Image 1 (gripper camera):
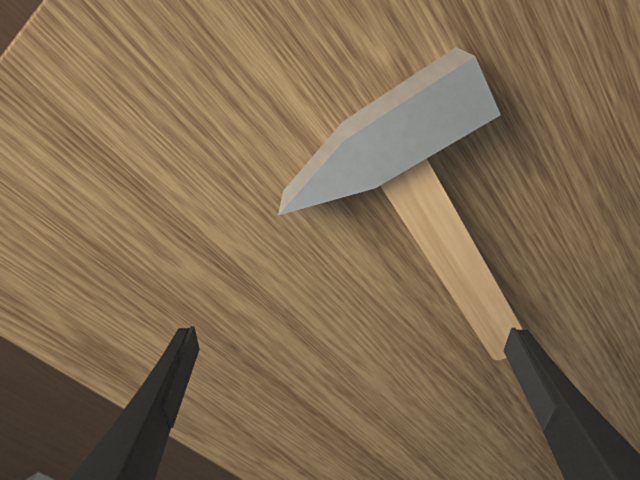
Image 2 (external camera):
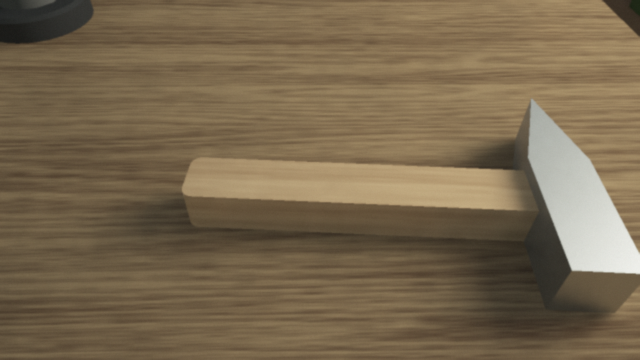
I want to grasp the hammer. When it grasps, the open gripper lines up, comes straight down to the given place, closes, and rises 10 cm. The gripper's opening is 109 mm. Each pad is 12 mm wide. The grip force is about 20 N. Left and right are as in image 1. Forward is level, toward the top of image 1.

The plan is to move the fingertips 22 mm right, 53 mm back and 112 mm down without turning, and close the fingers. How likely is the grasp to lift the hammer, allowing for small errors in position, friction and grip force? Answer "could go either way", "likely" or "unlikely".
unlikely

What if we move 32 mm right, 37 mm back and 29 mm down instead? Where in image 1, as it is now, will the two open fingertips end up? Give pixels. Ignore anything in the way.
(295, 349) and (532, 350)

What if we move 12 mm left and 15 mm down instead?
(176, 308) and (460, 309)

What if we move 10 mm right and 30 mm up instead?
(202, 415) and (580, 417)

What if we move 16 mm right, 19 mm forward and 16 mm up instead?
(225, 330) and (597, 332)
